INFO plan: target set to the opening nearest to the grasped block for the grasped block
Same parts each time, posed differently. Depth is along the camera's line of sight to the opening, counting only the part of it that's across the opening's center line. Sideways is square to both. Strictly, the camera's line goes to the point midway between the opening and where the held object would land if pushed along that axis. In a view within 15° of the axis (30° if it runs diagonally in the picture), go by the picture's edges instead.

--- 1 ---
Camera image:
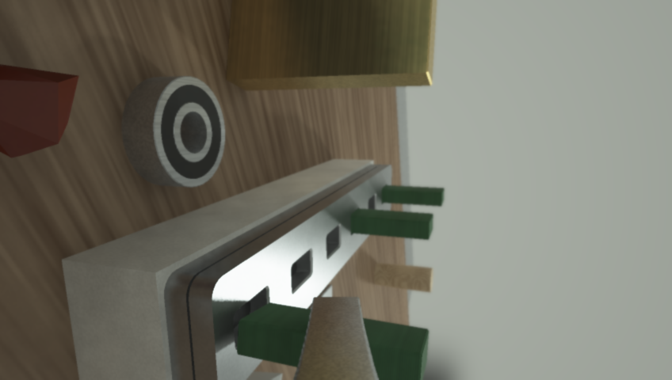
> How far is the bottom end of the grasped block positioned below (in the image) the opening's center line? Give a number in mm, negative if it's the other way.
3
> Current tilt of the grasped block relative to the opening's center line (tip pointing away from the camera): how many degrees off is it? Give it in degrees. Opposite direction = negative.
-1
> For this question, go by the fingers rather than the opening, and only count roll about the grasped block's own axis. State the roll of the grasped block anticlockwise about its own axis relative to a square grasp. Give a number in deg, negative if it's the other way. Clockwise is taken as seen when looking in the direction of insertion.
-12
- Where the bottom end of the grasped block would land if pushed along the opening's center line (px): (244, 324)

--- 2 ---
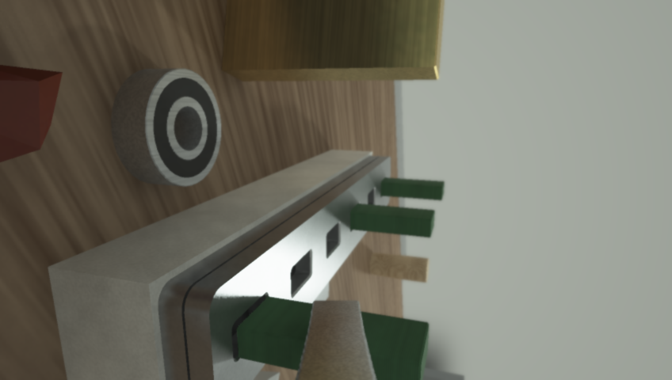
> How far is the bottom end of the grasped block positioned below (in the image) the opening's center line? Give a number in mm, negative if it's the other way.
0
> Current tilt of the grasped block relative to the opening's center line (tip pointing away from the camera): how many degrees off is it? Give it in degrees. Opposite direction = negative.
0
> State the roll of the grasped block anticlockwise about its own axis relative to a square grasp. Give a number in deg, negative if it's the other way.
0
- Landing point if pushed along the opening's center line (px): (252, 324)

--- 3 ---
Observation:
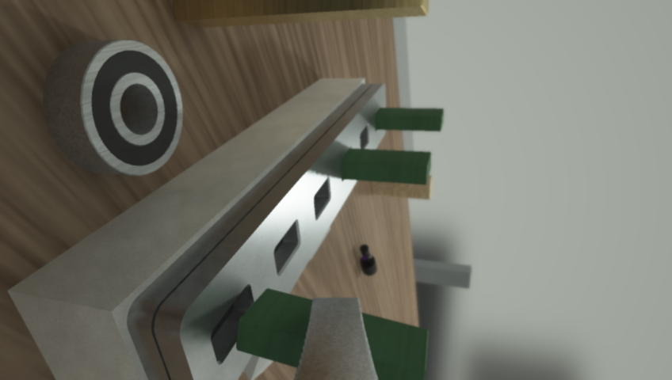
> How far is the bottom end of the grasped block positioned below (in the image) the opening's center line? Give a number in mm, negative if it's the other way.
-2
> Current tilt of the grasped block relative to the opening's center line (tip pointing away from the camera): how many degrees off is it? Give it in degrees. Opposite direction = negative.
-8
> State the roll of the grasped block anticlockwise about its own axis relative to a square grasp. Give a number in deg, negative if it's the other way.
0
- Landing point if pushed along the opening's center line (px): (240, 314)

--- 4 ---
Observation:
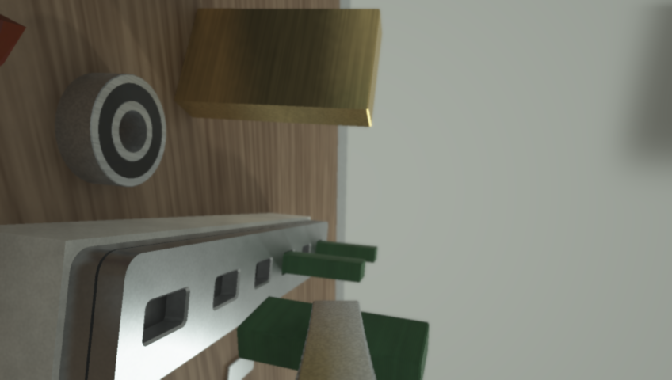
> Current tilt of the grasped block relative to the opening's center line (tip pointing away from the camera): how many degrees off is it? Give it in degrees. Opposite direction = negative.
6
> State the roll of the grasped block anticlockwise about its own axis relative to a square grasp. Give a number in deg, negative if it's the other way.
0
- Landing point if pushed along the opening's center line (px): (184, 314)

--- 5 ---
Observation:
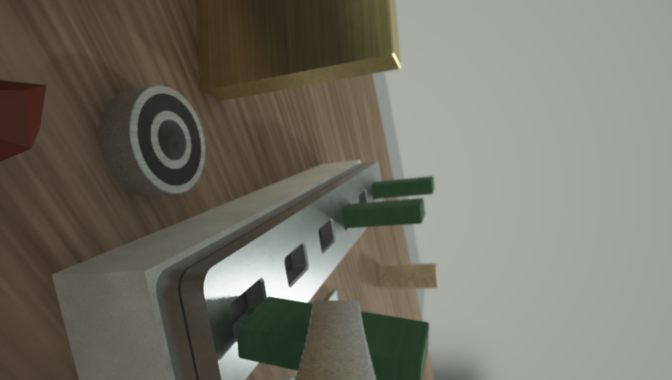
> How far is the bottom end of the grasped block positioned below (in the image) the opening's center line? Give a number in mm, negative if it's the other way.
5
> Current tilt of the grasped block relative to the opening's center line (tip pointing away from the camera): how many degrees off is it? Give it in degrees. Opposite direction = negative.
-3
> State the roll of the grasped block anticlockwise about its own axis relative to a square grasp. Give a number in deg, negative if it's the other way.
0
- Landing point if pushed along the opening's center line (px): (243, 324)

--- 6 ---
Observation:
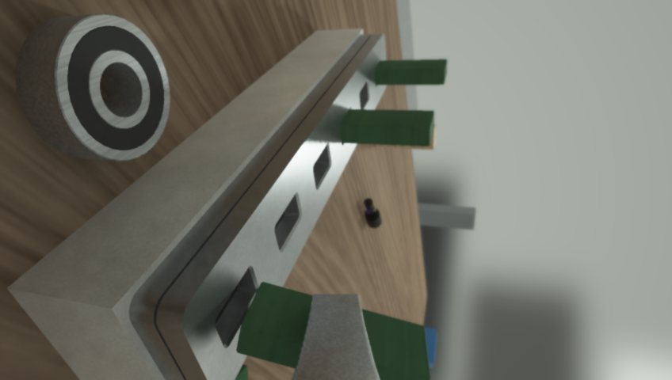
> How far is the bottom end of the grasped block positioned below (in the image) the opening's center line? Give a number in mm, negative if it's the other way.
2
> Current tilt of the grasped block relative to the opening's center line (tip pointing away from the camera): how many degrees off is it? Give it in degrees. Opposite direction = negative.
-19
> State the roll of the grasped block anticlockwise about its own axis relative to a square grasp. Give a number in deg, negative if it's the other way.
10
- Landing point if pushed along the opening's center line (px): (235, 312)

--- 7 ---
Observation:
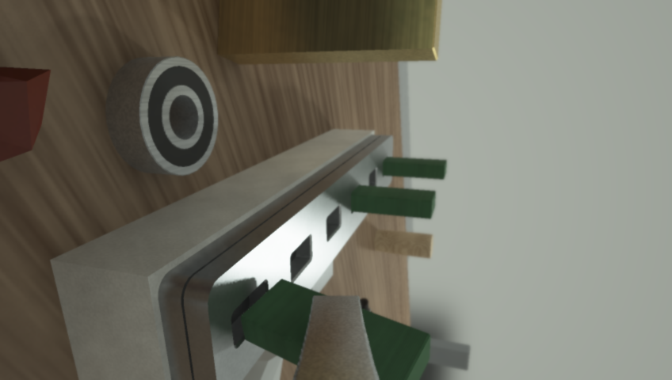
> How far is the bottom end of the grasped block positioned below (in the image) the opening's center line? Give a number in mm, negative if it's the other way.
-2
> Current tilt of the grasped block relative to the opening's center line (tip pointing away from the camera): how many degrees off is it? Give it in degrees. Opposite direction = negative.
9
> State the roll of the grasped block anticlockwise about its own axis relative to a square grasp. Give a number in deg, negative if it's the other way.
14
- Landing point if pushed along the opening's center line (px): (257, 306)

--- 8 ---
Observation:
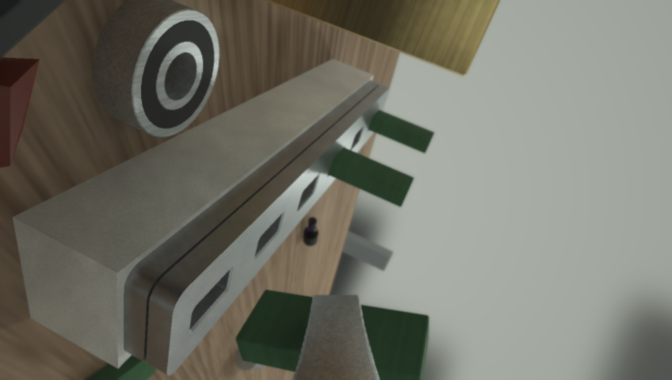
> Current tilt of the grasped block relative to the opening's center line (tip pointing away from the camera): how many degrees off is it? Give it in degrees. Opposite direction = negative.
16
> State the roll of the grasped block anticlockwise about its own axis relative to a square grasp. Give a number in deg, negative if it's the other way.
18
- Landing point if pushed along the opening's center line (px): (206, 298)
